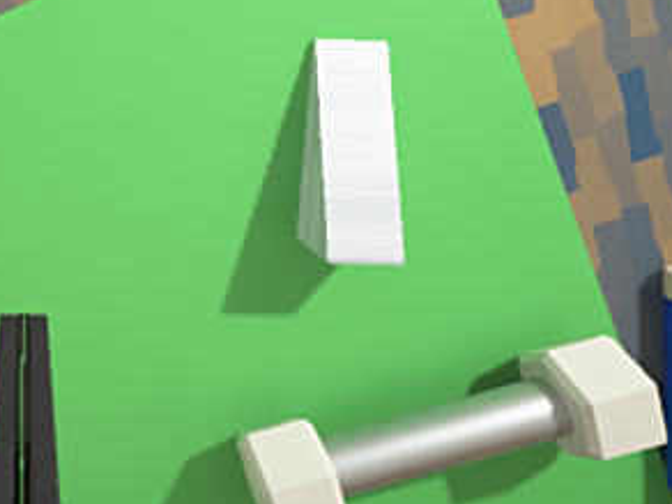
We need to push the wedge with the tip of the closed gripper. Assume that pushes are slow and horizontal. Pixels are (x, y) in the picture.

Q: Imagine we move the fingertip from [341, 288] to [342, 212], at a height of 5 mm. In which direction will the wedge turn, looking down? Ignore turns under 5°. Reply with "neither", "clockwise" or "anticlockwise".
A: neither

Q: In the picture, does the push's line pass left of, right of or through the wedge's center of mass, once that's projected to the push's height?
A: Through it

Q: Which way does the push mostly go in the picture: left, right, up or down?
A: up
